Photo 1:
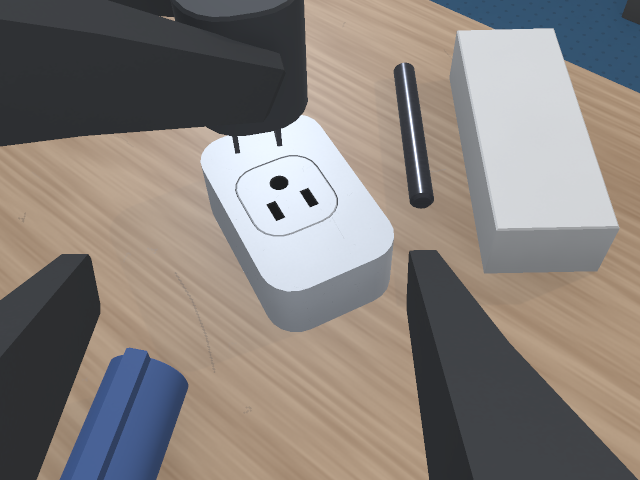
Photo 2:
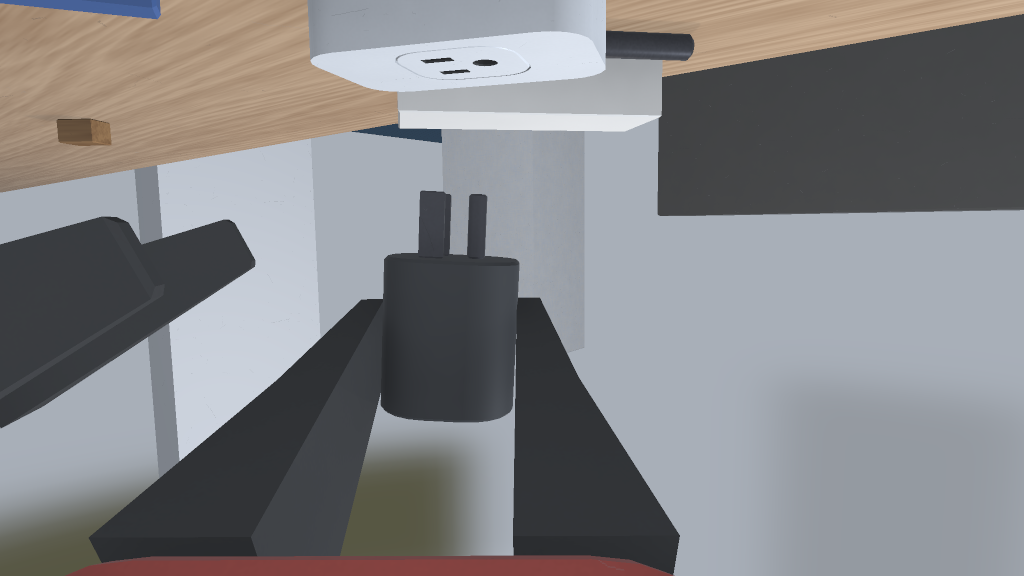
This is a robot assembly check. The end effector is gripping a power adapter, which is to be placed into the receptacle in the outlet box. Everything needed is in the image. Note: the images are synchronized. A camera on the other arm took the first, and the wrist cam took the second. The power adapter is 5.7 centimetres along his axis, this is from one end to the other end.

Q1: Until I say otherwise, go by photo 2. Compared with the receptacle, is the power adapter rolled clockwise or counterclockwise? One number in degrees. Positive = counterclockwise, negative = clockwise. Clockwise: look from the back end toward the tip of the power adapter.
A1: -15
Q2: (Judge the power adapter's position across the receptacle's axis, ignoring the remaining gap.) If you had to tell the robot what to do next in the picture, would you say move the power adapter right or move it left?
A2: I'd say move it right.
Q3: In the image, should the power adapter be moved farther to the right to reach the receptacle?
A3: Yes
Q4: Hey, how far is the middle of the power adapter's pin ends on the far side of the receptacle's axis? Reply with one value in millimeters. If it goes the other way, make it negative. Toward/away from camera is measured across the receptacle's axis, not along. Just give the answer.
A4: -7.8
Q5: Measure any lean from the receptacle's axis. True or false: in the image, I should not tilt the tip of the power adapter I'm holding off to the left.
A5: False
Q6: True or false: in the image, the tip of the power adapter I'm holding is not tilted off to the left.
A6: True
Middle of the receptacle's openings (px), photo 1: (286, 194)
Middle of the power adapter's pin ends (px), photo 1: (254, 130)
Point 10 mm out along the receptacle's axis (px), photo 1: (284, 174)
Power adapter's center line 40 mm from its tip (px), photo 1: (240, 25)
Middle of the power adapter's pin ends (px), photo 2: (456, 193)
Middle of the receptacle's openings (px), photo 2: (464, 64)
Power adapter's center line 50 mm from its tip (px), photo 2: (449, 379)
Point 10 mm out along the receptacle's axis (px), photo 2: (465, 102)
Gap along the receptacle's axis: 34.6 mm
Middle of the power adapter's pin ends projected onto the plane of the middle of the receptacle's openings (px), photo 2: (452, 56)
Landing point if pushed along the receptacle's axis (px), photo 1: (264, 202)
